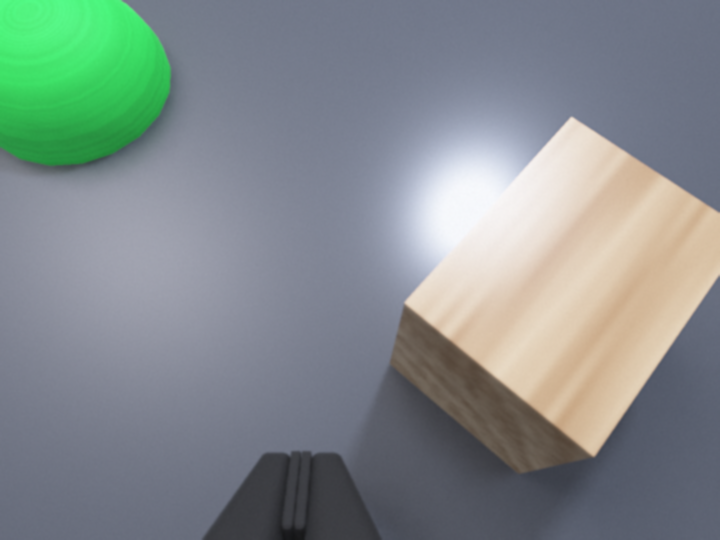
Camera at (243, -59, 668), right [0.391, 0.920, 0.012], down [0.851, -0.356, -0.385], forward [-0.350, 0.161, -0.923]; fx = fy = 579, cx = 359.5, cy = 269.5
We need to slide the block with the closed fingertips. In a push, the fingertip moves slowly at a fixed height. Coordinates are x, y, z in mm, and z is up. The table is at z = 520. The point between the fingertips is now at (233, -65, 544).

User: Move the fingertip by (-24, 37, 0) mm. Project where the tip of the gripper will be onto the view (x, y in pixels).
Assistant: (416, 305)

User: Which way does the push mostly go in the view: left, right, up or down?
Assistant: up

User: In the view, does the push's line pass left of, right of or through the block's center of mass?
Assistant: Left of it

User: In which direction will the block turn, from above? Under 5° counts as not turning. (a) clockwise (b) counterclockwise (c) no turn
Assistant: a

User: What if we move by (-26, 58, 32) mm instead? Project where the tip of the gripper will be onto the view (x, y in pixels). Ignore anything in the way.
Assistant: (534, 195)

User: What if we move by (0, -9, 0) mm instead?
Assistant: (260, 496)

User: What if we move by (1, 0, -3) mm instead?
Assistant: (306, 485)
